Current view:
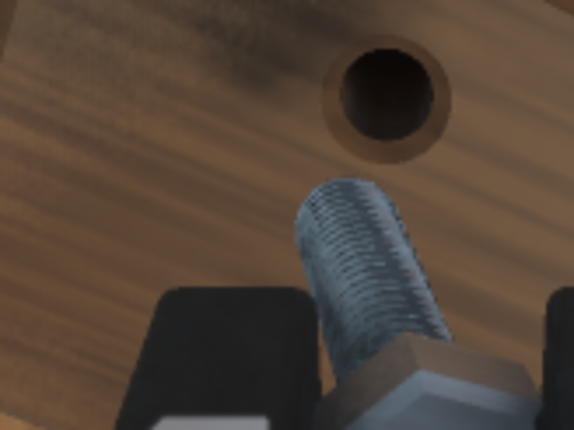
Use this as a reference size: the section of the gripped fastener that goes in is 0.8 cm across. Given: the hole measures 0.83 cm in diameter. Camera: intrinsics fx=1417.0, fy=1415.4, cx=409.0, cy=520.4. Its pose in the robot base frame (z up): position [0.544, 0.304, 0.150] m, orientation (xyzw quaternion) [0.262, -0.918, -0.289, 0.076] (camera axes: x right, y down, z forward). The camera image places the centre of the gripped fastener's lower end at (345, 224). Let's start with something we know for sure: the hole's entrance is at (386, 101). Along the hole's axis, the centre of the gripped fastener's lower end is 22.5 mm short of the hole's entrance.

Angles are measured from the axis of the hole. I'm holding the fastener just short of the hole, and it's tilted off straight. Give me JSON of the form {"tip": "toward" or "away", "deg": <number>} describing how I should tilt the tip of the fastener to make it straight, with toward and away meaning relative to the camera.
{"tip": "toward", "deg": 2}
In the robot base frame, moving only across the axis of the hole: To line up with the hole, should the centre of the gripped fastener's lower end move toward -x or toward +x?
-x
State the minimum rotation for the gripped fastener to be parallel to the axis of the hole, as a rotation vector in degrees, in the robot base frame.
[-6, 9, 0]
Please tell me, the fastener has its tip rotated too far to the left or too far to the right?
Too far to the left.
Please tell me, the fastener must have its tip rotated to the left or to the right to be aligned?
To the right.
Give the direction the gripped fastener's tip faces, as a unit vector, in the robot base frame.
[0.15, 0.10, -0.98]
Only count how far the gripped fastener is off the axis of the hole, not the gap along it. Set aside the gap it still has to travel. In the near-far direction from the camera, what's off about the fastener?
It's too far from the camera.
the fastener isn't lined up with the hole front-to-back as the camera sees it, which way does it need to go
forward, toward the camera
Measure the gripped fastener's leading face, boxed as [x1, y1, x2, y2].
[295, 175, 396, 271]
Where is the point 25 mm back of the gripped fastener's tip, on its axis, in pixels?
(402, 382)
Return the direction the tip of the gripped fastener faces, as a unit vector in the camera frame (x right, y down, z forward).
[-0.17, -0.56, 0.81]
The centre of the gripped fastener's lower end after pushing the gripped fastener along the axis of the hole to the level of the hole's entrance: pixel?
(358, 123)
